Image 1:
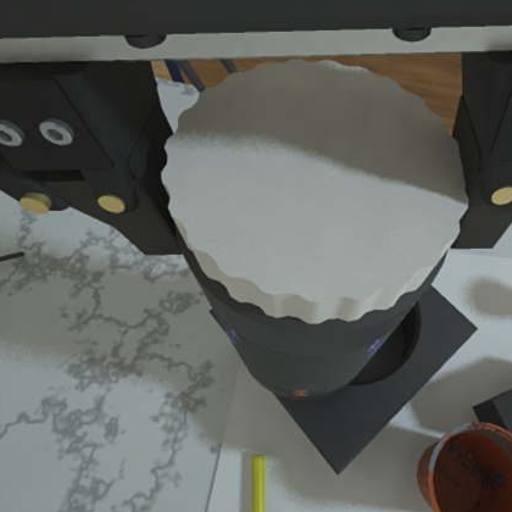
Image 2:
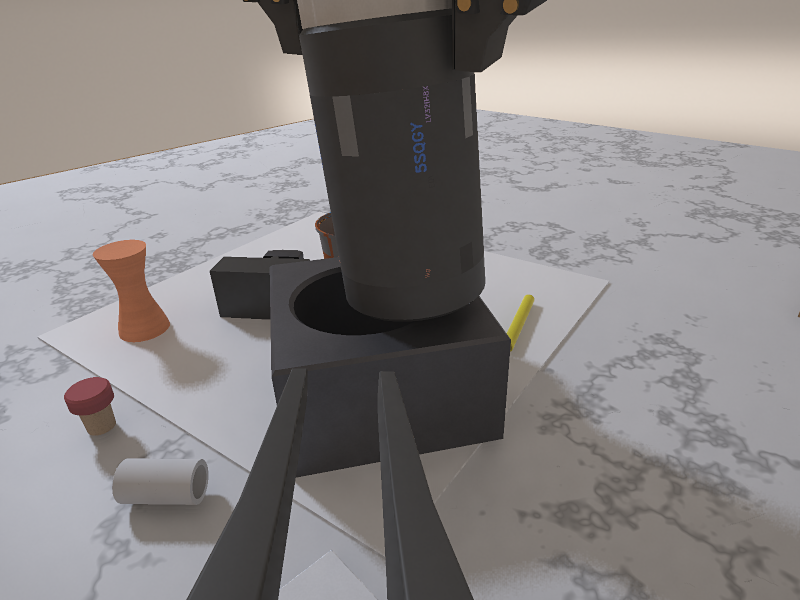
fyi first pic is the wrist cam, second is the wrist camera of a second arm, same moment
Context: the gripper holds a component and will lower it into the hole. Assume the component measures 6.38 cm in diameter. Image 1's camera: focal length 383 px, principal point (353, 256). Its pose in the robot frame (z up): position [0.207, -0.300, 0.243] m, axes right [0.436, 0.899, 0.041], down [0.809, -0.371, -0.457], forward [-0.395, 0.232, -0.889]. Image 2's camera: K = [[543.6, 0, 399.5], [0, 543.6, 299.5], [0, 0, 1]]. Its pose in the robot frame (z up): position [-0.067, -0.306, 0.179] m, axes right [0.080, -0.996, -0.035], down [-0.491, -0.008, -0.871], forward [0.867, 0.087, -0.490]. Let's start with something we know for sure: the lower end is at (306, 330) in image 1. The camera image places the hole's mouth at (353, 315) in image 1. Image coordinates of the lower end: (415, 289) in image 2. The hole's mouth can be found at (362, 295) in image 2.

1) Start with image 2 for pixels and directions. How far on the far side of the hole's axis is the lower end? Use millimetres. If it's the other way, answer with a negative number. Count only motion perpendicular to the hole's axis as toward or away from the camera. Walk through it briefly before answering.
Image 2: lower end at (415, 289), hole at (362, 295)
Image 1: lower end at (306, 330), hole at (353, 315)
Let g be the gap along the axis, d the offset away from image 2's camera, and s the offset to the right in image 2
s ≈ 24.6 mm
In image 2 it looks 0.7 mm out along the axis: 0.88 g + 0.48 d - 0.03 s = 0.7
In image 1 it looks -10.5 mm out along the axis: 0.32 g - 0.73 d - 0.61 s = -10.5
Solving: g = 4.0 mm, d = -4.4 mm
=> -4.4
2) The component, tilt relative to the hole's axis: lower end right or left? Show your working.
Lower end at (415, 289)
50 mm back along its center line: (403, 182)
If it were straight, that would be at (413, 183)
The difference has a component of 9.6 px left
At about 2.4 px/mm, that's 9.6 / 2.4 = 4.0 mm
Its top leans asin(4.0 / 50) = 5° that way, so its lower end points right
=> right
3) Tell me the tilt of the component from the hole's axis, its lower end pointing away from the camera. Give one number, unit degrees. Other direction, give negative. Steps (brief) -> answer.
If it were straight, the component would be seen about 62° from end-on
It's seen about 65° from end-on
Its top leans 65 - 62 = 3° away from the camera, so its lower end points toward the camera
=> -3
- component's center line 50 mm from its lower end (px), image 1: (310, 293)
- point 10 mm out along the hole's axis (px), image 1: (354, 308)
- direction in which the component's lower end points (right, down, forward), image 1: [-0.14, 0.45, 0.88]
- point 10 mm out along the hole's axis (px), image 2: (361, 276)
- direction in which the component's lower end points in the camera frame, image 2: [0.12, 0.89, 0.44]
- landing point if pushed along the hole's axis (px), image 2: (415, 297)
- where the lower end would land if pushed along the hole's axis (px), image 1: (307, 333)
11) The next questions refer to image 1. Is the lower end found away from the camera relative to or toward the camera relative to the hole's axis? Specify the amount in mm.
toward, 8.1 mm
